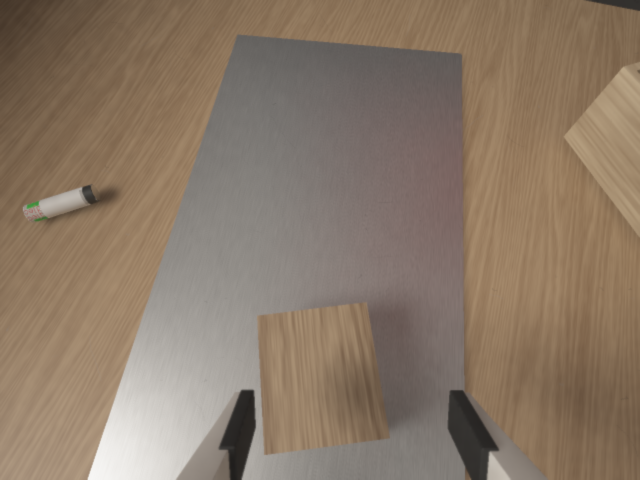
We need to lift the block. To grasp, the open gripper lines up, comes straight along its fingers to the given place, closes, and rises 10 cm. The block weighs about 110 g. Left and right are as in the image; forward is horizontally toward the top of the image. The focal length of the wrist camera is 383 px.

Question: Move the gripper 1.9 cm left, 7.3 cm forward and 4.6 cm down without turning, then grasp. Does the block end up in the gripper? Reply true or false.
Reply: false

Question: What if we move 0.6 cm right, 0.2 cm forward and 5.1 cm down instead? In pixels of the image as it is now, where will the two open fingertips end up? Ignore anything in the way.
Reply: (282, 405) and (432, 405)

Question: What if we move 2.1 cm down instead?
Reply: (263, 409) and (435, 409)
